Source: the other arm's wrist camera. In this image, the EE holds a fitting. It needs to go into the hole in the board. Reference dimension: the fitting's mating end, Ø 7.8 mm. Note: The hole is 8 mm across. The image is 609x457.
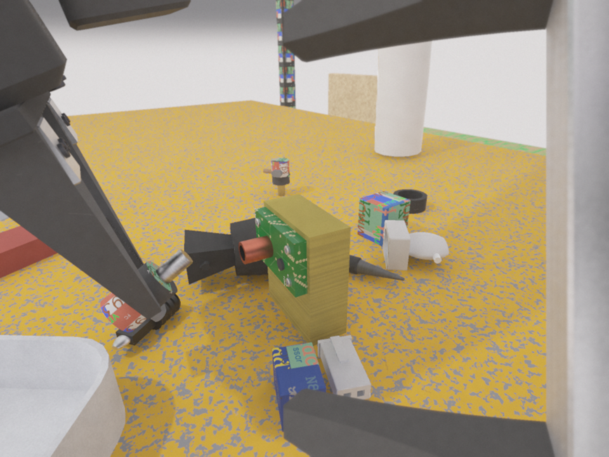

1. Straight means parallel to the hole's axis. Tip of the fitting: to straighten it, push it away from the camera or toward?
Away
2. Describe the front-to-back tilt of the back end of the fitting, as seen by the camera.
Leaning away from the camera
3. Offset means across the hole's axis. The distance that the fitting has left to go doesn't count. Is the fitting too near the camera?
Yes
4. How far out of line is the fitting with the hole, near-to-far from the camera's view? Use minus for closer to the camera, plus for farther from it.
-16 mm
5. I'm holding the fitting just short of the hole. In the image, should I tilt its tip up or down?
Down
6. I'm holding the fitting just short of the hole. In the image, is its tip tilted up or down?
Up
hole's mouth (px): (242, 253)
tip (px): (186, 255)
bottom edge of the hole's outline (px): (244, 260)
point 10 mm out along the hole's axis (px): (222, 258)
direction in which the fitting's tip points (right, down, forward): [0.74, -0.66, 0.10]
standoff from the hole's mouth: 28 mm
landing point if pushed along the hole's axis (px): (248, 240)
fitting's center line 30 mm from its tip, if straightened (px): (108, 274)
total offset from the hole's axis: 16 mm
